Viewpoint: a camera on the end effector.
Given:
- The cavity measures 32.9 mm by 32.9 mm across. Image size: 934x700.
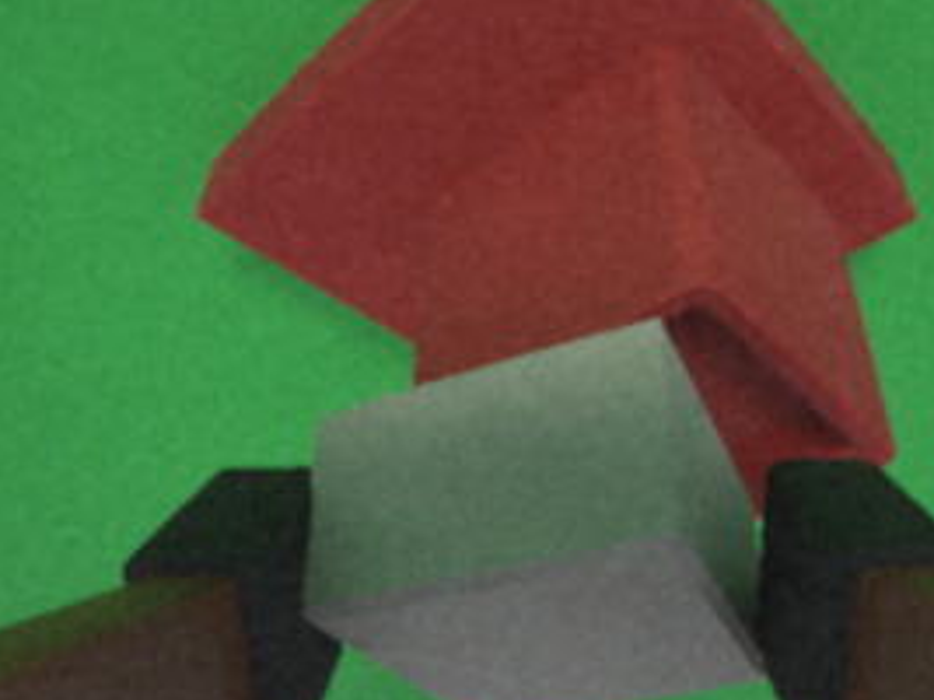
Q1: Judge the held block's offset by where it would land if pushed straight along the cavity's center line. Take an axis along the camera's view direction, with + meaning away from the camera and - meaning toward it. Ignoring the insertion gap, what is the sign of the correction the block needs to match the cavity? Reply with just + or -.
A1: +

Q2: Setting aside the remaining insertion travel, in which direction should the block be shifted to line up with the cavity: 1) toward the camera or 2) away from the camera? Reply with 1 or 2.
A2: 2

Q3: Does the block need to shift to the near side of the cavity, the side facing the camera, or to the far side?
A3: far

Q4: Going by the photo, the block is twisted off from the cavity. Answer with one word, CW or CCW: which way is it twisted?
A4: CW

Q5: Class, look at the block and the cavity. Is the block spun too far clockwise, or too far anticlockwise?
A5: clockwise

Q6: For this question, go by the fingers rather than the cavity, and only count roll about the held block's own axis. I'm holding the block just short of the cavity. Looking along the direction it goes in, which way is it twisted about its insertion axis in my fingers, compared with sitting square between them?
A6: Counterclockwise

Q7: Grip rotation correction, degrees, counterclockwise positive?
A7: -23°

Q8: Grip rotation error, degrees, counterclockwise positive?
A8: +23°

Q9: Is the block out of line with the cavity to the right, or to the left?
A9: left

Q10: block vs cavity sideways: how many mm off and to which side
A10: 11 mm, left

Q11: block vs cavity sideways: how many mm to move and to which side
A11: 11 mm, right
